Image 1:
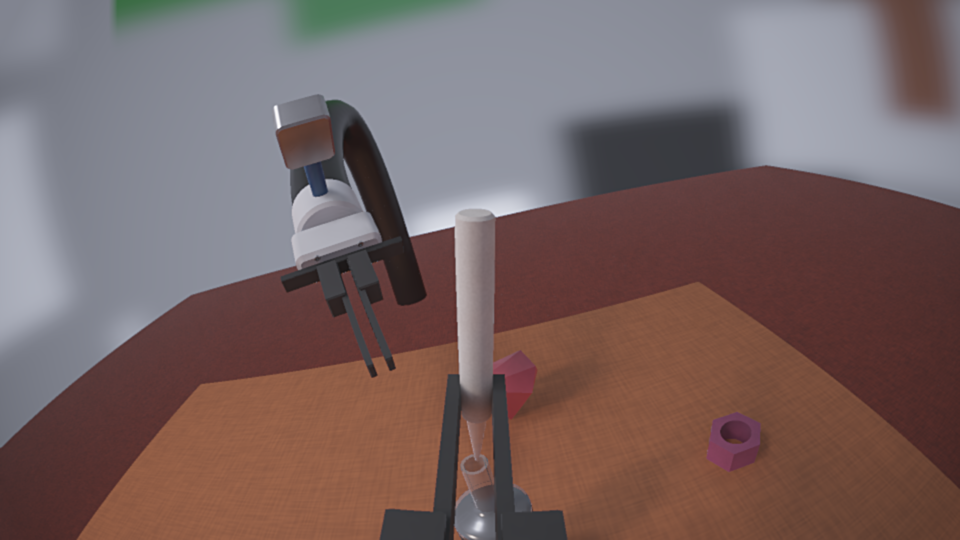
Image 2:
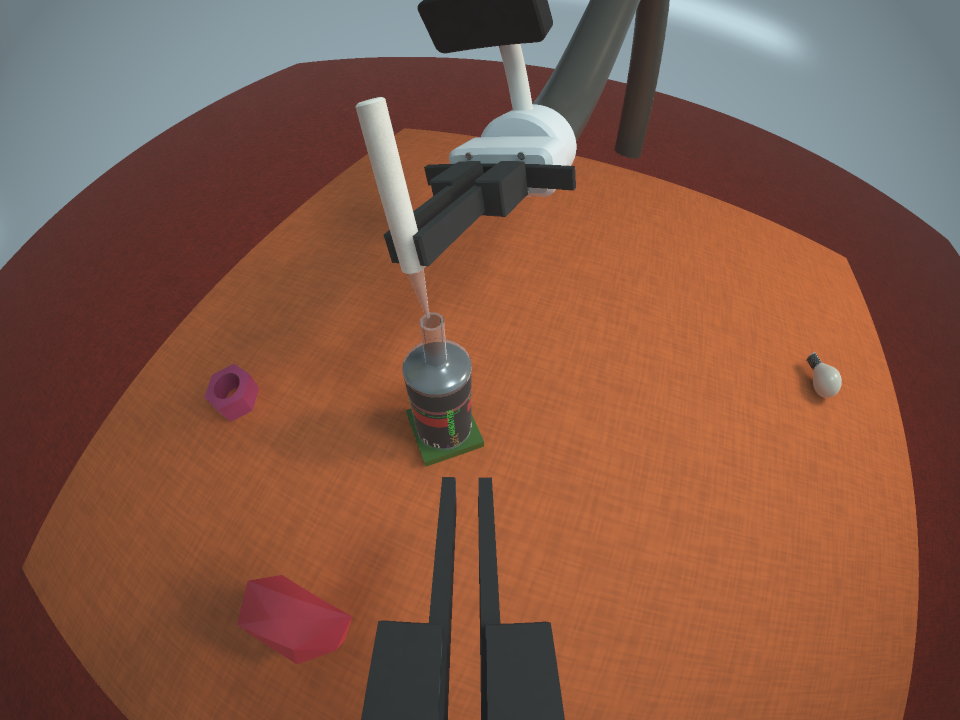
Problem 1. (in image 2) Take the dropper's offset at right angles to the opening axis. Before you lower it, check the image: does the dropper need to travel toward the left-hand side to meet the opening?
No
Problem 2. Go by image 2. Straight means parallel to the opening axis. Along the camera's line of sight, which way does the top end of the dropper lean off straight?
Away from the camera
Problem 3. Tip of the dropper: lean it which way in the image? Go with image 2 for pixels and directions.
Left
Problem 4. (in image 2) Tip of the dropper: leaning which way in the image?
Right
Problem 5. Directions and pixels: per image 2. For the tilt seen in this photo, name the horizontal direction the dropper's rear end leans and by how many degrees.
Left, 8°
